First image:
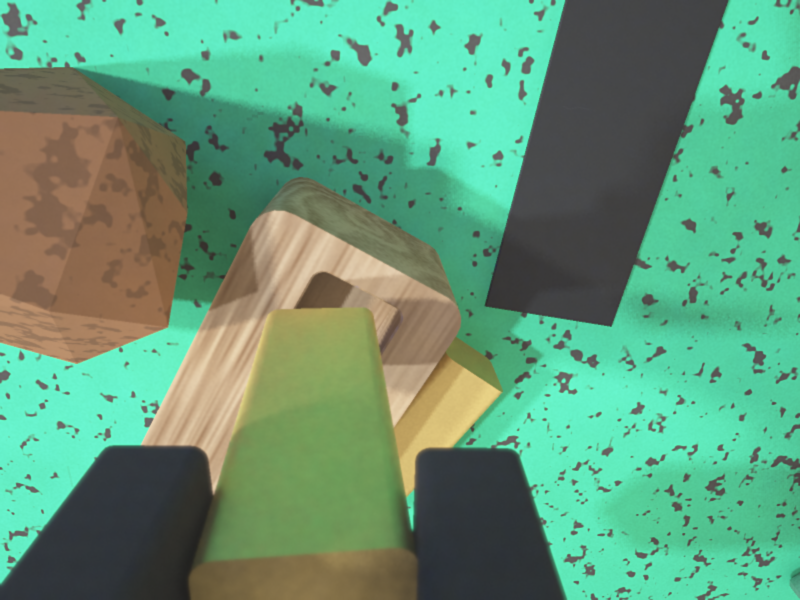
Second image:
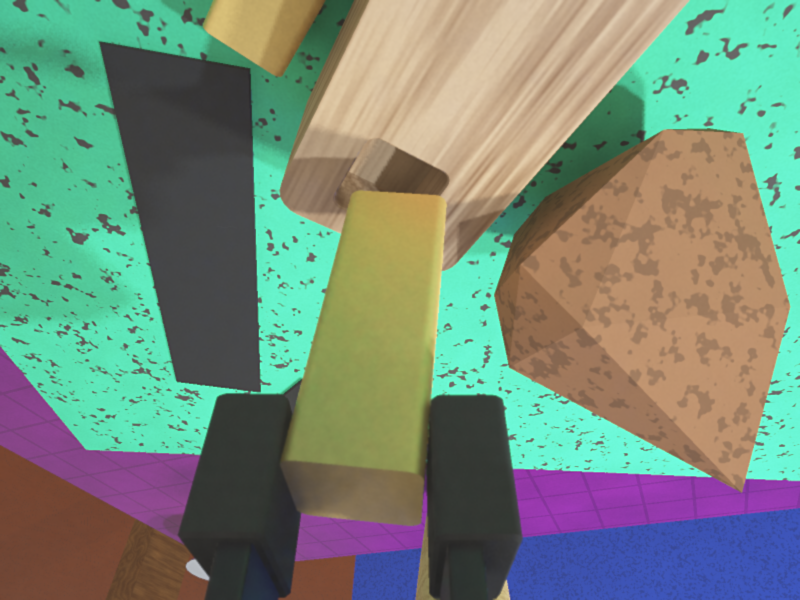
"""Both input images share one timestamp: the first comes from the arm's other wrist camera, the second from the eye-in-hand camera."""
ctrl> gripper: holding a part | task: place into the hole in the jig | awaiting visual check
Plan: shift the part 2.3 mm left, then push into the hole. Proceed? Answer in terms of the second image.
Not yet. Swing the part's rear end 4° right, pivoting on its leading end. Twist it 29° clockwise, as seen from its rear end. Then make that move, and guide it straight in.
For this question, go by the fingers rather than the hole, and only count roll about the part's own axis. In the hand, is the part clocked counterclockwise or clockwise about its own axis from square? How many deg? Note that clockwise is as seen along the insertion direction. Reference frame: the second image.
0°
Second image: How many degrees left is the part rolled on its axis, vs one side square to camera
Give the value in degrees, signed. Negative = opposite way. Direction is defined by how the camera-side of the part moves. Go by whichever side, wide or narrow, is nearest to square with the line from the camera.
8
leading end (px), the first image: (322, 356)
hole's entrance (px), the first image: (339, 330)
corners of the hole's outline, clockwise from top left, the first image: (318, 268), (405, 313), (358, 388), (273, 347)
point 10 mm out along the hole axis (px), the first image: (336, 355)
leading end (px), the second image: (398, 229)
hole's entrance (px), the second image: (390, 190)
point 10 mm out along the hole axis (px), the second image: (387, 221)
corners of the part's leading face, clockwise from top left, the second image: (349, 189), (447, 195), (442, 265), (356, 259)
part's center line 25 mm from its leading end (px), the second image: (381, 332)
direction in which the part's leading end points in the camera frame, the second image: [0.11, -0.74, 0.66]
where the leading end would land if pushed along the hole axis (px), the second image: (401, 193)
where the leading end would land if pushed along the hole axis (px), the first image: (327, 327)
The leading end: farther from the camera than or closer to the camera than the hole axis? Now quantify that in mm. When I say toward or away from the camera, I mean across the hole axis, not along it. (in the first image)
0.3 mm closer
